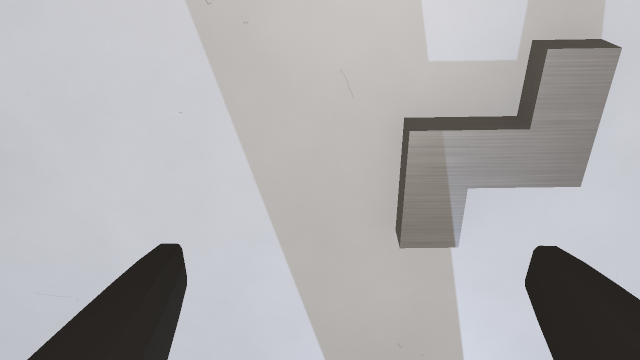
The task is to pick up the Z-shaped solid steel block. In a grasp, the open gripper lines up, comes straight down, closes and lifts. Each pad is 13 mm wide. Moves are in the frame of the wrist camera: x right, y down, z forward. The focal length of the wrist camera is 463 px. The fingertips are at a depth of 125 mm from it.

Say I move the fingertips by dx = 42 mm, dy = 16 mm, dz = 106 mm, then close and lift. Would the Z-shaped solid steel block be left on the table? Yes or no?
Yes
